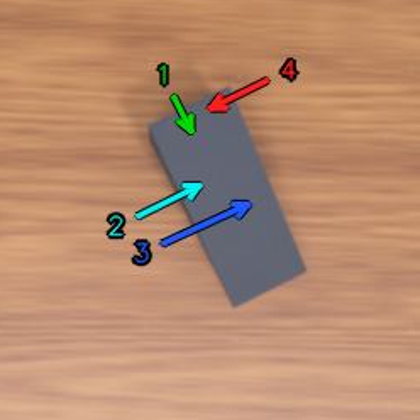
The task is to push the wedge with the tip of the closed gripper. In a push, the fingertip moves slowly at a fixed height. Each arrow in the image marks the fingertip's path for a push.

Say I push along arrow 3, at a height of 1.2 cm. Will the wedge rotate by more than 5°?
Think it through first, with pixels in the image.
The push goes from [162, 243] to [247, 204].
In the image, it goes mostly right.
The center of mass is at [217, 177].
The push's line passes below the center of mass.
Pushing right, below the center of mass, turns it counterclockwise.
Answer: Yes.
